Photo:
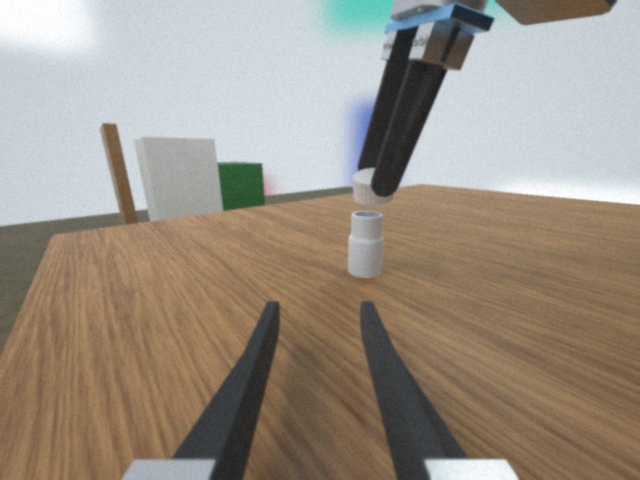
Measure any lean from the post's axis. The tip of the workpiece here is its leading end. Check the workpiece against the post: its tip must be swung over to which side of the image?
Left
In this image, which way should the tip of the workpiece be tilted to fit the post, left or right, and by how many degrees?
Left, 3 degrees
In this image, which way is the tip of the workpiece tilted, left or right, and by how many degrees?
Right, 3 degrees
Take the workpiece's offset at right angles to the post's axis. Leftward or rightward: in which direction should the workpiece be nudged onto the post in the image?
Leftward
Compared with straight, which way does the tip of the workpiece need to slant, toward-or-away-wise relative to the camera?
Toward the camera
